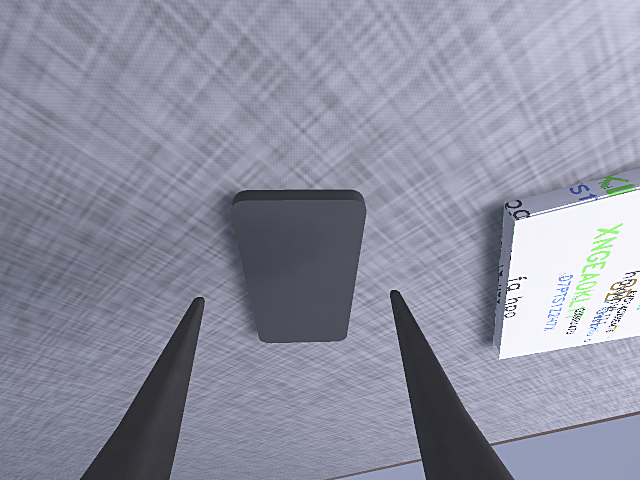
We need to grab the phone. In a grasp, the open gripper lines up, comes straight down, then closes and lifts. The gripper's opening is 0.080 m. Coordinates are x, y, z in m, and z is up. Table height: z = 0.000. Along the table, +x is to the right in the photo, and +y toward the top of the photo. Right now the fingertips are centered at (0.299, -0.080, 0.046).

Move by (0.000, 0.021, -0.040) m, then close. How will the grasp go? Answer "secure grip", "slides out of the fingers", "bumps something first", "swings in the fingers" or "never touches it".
slides out of the fingers

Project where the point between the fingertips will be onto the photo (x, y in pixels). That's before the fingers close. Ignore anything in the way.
(295, 199)

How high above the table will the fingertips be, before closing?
0.006 m
